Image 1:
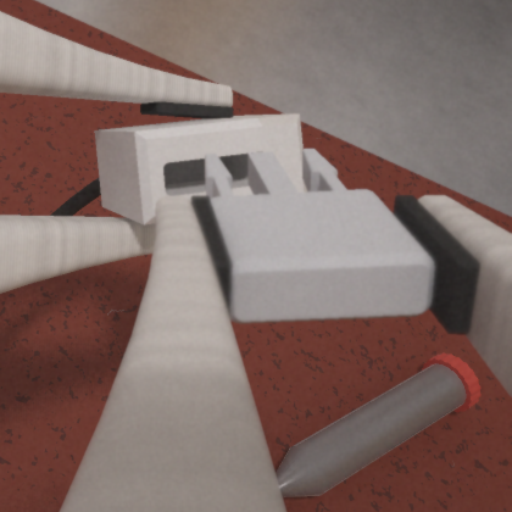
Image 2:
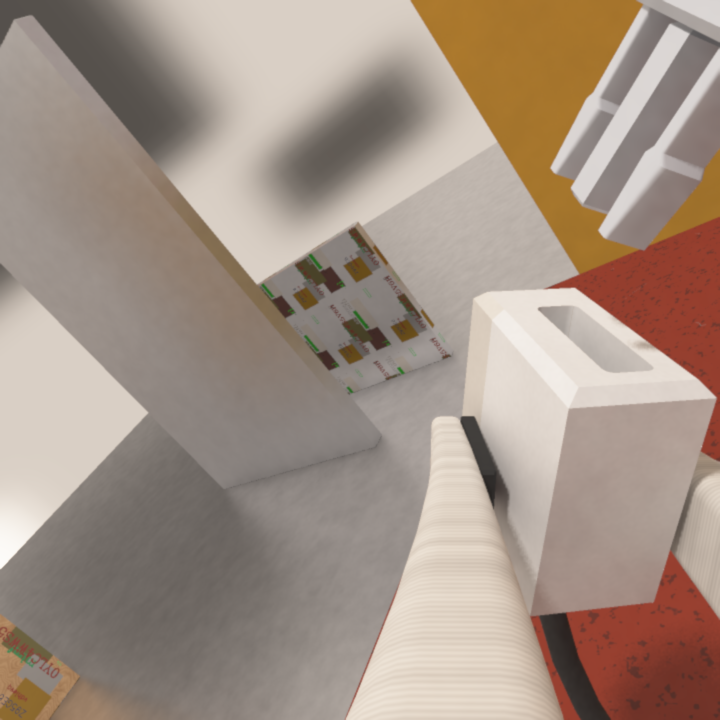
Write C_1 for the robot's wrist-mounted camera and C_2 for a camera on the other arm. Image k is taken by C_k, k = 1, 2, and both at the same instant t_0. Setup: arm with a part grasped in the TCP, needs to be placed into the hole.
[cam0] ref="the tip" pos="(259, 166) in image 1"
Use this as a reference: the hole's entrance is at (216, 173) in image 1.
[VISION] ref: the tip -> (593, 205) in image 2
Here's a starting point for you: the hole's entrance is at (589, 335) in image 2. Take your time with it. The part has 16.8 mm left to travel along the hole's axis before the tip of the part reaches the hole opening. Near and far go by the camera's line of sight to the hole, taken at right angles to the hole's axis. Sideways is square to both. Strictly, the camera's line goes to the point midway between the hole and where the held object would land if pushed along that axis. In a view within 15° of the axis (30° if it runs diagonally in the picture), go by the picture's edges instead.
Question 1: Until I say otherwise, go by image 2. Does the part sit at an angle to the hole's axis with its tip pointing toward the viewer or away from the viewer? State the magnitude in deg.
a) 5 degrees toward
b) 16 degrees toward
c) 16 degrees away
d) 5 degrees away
d

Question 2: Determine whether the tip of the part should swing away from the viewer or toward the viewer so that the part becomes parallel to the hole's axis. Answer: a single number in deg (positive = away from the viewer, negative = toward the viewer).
-5
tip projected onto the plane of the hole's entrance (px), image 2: (571, 333)

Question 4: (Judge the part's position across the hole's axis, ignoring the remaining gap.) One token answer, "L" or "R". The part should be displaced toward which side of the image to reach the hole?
R

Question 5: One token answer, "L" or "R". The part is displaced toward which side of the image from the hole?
L
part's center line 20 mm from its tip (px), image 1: (288, 218)

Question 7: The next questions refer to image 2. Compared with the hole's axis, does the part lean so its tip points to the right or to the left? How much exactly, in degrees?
23 degrees left

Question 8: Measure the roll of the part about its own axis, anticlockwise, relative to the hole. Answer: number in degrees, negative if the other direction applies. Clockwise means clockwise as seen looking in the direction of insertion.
0
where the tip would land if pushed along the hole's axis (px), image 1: (219, 161)
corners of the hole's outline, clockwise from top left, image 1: (162, 163), (266, 150), (269, 183), (165, 197)
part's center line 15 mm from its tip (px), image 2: (674, 80)
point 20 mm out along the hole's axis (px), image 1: (265, 181)
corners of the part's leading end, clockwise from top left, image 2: (549, 167), (585, 178), (645, 251), (604, 238)
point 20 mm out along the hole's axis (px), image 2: (619, 179)

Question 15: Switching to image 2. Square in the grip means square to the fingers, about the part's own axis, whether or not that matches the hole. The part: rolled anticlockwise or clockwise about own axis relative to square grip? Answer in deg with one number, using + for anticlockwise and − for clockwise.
3
